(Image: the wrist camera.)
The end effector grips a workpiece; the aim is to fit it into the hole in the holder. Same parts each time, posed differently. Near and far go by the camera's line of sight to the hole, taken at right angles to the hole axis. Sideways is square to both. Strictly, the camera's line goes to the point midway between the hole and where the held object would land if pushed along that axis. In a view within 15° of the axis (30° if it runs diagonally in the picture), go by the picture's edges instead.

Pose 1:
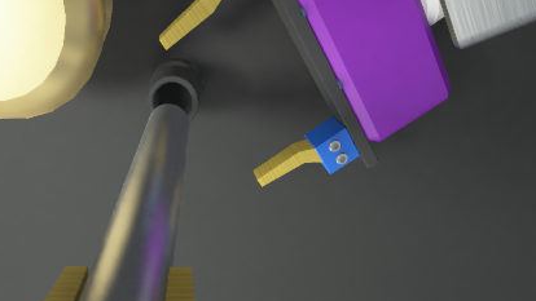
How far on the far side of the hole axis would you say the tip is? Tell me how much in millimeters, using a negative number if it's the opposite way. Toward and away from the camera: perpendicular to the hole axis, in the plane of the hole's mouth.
3
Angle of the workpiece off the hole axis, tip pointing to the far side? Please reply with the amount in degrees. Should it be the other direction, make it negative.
0

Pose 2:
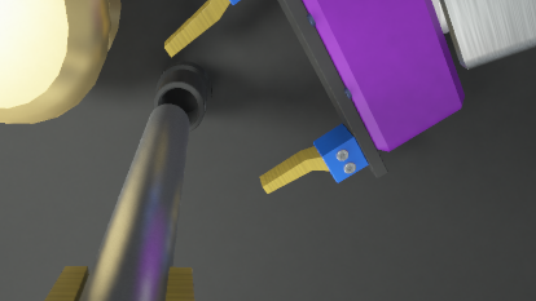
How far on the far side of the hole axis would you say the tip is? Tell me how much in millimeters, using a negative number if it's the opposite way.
2
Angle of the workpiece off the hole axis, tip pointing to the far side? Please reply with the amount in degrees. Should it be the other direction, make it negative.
2
